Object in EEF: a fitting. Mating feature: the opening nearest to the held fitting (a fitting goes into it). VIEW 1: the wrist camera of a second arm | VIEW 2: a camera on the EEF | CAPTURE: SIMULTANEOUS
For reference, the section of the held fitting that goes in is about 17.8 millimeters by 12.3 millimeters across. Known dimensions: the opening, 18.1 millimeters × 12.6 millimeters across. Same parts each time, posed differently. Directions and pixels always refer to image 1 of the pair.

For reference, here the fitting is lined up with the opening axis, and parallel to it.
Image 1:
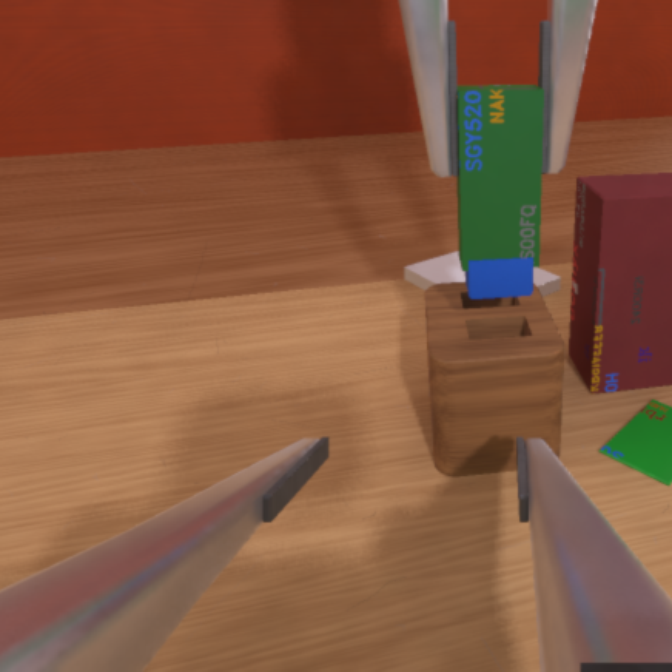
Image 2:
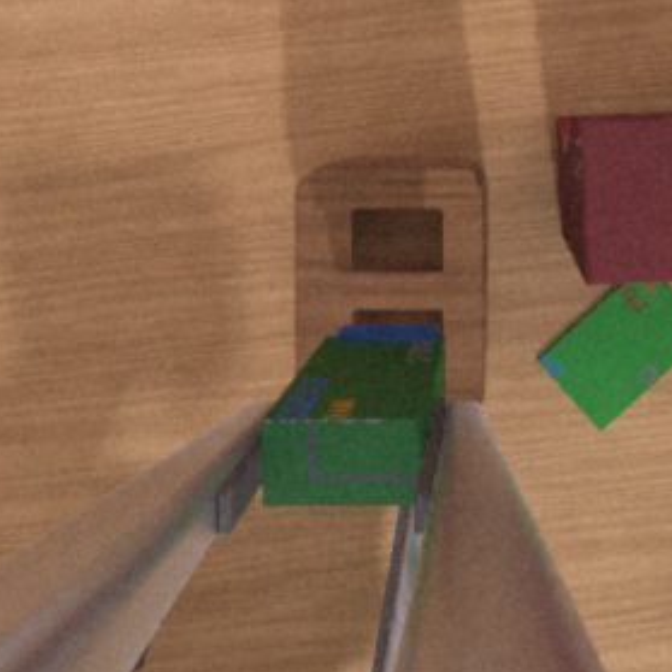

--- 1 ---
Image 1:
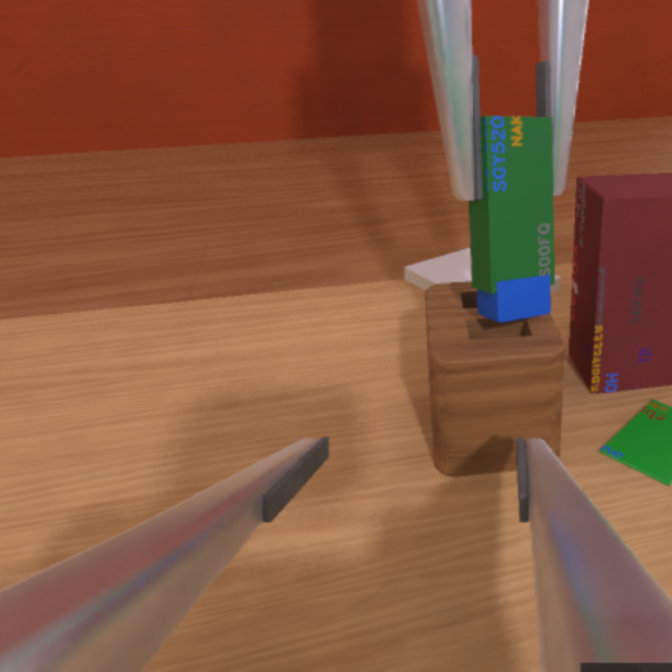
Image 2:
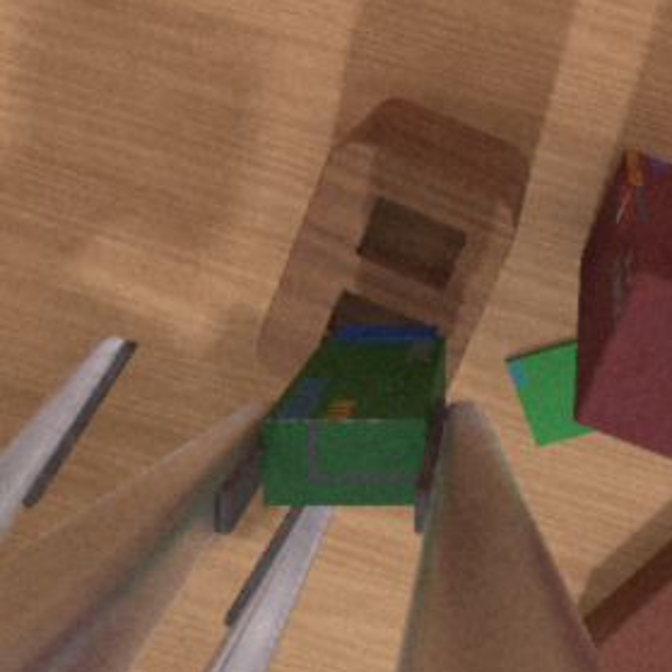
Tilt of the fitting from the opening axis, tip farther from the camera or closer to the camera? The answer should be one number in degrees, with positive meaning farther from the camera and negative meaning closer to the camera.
-13
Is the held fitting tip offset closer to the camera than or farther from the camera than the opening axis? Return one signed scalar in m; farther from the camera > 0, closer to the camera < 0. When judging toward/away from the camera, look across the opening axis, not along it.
0.000
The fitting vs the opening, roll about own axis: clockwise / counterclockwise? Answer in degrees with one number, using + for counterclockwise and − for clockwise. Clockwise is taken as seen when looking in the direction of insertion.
23
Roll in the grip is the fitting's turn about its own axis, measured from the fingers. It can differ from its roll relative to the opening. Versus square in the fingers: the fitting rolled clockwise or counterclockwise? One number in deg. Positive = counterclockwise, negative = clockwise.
0
